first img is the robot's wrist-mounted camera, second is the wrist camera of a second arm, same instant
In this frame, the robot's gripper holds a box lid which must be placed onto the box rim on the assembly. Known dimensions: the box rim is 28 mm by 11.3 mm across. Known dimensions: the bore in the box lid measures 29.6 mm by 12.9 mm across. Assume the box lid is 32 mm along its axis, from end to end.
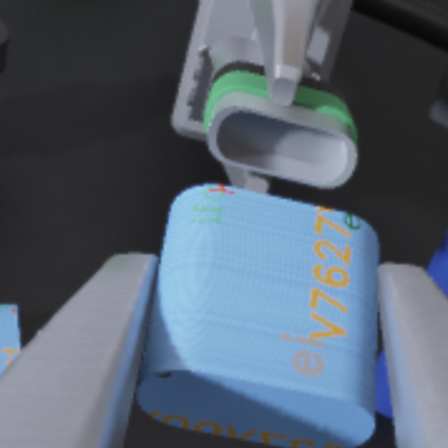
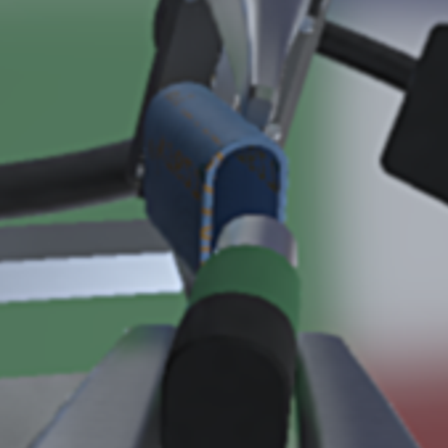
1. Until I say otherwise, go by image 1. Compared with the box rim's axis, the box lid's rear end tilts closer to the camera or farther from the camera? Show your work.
Leading end at (274, 231)
30 mm back along its center line: (257, 399)
If it were straight, that would be at (278, 315)
The difference has a component of 96.7 px farther from the camera
At about 6.76 px/mm, that's 96.7 / 6.76 = 14.3 mm
Its rear end leans asin(14.3 / 30) = 28° that way, so its leading end points closer to the camera
Answer: Farther

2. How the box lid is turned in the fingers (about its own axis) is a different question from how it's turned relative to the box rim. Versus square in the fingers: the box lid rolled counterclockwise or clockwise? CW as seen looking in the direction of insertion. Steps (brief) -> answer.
Across its leading end, its midline runs from (171, 208) to (374, 253)
Square in the fingers, that would run from (170, 223) to (379, 239)
So it's rolled about 13° clockwise
Answer: Clockwise

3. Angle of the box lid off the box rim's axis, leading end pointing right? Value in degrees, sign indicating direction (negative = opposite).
7

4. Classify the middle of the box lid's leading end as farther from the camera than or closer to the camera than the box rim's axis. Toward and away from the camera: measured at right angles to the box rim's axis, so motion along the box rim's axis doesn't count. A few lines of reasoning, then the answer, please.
Image 1: leading end at (274, 231), box rim at (282, 147)
Image 2: leading end at (244, 223), box rim at (254, 304)
Let g be the gap along the axis, d the offset away from image 1's camera, and s the offset to the right in image 1
s ≈ -2.2 mm
In image 1 it looks 12.7 mm out along the axis: 0.27 g + 0.96 d + 0.02 s = 12.7
In image 2 it looks 13.7 mm out along the axis: 0.46 g + 0.17 d + 0.87 s = 13.7
Solving: g = 32.4 mm, d = 4.2 mm
Answer: Farther
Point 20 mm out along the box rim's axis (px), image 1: (285, 180)
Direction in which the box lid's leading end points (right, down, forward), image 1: [0.08, -0.81, 0.58]
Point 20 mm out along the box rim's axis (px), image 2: (265, 250)
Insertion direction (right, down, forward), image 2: [-0.10, 0.49, -0.87]
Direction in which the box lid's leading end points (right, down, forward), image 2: [0.40, 0.50, -0.76]
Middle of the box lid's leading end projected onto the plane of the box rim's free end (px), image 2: (222, 306)
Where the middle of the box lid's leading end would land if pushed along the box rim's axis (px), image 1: (271, 169)

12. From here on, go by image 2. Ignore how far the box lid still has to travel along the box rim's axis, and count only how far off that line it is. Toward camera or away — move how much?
1.5 mm toward the camera.

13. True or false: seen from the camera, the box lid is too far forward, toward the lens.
False
